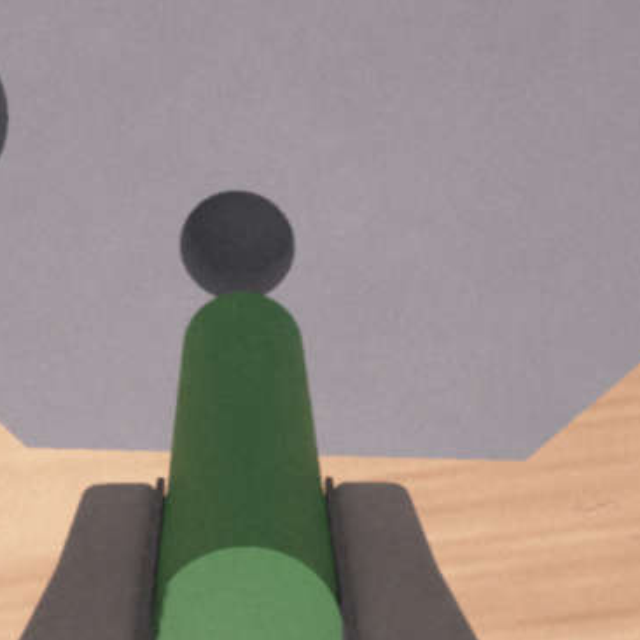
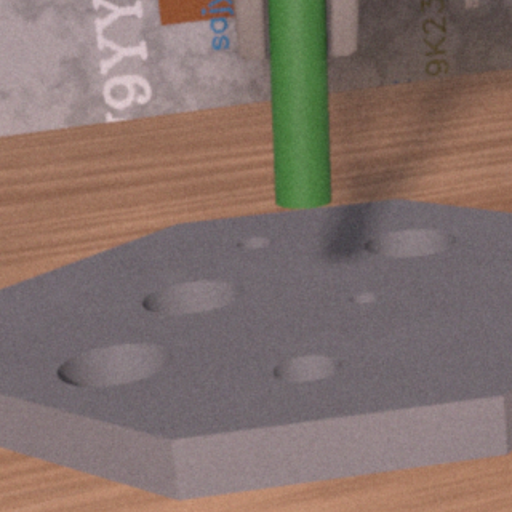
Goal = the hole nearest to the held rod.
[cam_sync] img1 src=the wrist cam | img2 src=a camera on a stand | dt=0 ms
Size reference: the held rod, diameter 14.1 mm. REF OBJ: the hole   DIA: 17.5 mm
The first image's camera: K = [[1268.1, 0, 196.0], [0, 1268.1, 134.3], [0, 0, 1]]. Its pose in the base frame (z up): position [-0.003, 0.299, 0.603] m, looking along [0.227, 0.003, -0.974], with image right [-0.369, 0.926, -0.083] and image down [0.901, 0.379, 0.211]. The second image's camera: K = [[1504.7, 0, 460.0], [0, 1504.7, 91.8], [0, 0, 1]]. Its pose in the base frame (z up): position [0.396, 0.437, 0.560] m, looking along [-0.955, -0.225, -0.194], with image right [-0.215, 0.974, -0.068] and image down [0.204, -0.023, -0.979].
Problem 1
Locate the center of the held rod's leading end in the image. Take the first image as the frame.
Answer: x=242, y=348

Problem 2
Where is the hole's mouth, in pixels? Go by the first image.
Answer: x=237, y=246

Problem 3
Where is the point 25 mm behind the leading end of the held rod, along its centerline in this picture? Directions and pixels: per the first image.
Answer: x=244, y=444

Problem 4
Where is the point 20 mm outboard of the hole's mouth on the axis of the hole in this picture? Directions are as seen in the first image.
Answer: x=229, y=290

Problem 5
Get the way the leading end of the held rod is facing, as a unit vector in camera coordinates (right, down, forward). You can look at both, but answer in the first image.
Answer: [0.03, -0.21, 0.98]

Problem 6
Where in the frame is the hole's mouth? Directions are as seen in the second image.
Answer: x=307, y=368

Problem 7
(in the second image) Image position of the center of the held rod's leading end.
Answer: x=303, y=201

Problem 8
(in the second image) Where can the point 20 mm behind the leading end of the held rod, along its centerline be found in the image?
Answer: x=300, y=123

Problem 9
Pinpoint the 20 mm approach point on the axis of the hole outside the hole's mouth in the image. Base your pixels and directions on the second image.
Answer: x=300, y=293

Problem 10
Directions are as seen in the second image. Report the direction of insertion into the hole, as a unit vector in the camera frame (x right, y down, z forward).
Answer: [0.07, 0.98, 0.19]

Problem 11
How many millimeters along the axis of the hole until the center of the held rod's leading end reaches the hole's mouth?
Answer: 43 mm

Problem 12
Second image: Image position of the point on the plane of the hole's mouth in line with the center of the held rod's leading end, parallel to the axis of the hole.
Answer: x=318, y=365

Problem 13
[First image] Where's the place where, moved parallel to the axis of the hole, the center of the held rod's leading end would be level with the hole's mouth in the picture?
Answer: x=256, y=240

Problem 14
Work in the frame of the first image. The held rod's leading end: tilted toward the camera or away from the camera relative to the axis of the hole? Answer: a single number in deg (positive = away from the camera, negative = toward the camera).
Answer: 0

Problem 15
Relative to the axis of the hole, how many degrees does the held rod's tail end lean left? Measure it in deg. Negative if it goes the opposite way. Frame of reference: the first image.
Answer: -3

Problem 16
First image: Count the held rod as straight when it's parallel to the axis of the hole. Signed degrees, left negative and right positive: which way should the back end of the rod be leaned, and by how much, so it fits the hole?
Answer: -3°

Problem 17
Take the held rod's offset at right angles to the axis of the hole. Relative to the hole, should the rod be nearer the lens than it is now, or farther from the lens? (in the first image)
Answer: Farther

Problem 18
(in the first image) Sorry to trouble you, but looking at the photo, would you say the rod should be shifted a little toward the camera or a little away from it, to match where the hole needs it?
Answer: away

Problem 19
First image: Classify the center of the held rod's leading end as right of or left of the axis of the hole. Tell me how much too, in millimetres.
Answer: Right, 3 mm

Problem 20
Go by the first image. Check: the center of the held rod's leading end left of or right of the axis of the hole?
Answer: Right
